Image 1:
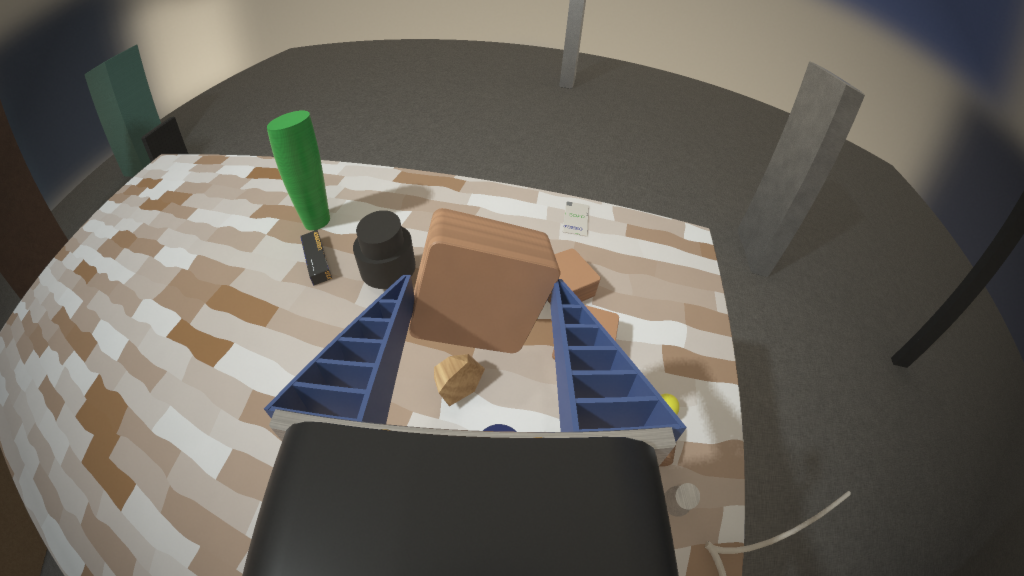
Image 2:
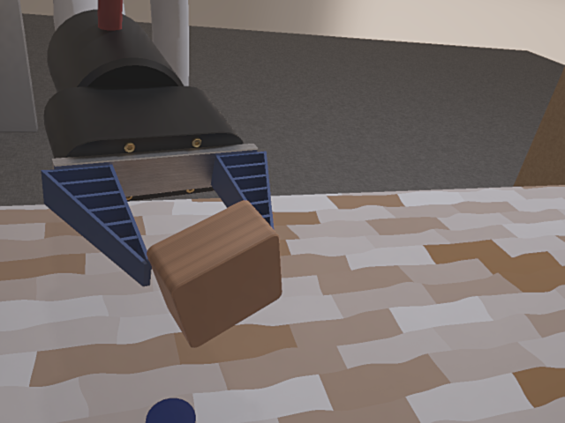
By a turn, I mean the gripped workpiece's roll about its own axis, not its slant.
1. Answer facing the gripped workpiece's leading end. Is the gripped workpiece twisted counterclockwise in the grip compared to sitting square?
yes
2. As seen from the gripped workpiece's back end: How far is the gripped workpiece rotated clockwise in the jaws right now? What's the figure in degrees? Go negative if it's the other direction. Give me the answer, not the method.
18
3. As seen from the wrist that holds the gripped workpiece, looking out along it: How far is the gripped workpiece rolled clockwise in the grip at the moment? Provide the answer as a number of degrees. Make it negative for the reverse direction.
18
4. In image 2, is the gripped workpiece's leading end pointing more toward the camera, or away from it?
toward
